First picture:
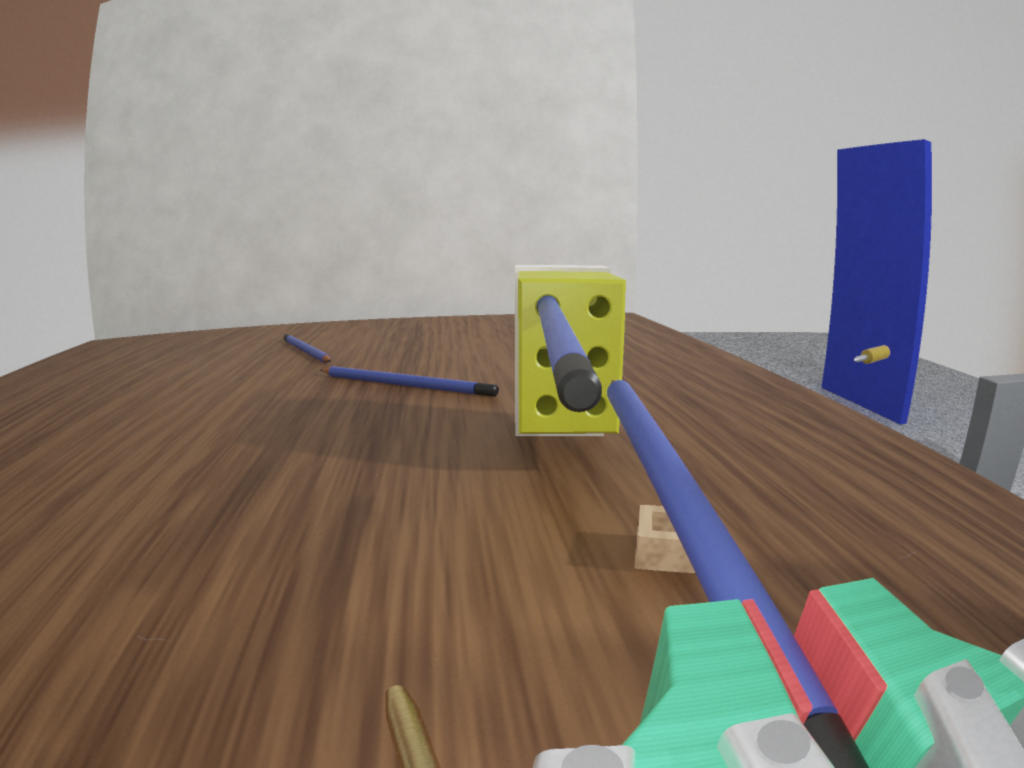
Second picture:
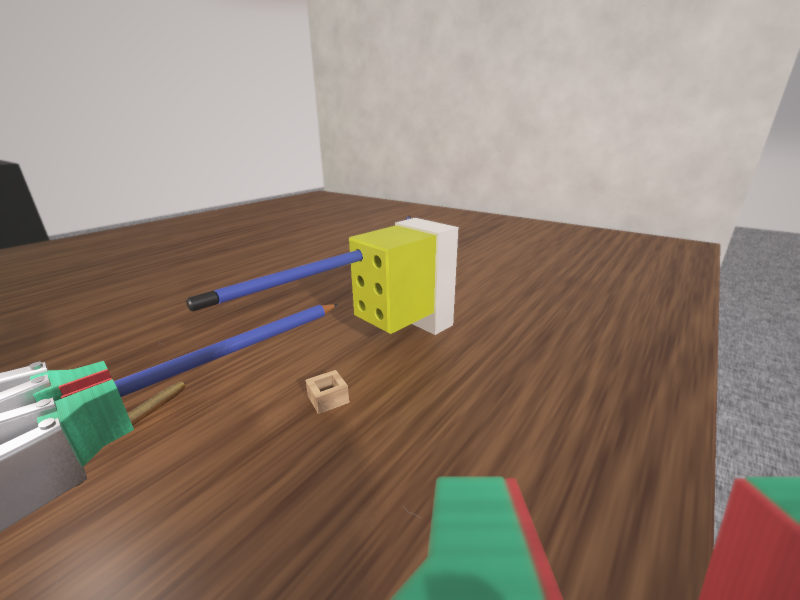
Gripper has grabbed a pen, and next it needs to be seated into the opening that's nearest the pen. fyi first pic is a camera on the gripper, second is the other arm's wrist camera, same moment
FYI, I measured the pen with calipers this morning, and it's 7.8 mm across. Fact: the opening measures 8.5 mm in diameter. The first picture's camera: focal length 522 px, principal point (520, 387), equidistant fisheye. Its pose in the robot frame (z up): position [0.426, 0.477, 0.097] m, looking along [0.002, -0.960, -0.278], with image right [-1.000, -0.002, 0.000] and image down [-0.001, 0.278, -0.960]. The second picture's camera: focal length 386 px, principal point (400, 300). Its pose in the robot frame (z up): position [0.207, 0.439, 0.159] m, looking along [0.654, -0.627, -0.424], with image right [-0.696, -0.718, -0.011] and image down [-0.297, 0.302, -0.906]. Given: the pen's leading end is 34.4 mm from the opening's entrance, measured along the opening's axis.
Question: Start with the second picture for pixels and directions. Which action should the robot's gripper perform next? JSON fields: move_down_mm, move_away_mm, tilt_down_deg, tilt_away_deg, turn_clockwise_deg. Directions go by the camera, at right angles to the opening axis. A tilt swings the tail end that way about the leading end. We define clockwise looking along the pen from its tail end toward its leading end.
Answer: {"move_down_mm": 0.0, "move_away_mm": 0.0, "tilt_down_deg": 0, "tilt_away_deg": 0, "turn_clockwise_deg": 0}
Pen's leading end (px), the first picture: (612, 381)
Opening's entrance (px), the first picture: (597, 357)
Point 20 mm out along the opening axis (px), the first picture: (605, 370)
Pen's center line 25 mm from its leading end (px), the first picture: (627, 405)
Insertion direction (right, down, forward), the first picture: [0.00, -0.28, 0.96]
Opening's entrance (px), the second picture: (377, 289)
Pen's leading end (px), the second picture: (337, 304)
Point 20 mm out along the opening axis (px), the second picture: (355, 297)
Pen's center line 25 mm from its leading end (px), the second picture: (303, 317)
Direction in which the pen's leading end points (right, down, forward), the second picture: [0.72, -0.31, 0.63]
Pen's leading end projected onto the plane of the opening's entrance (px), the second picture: (377, 289)
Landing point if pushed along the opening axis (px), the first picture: (597, 357)
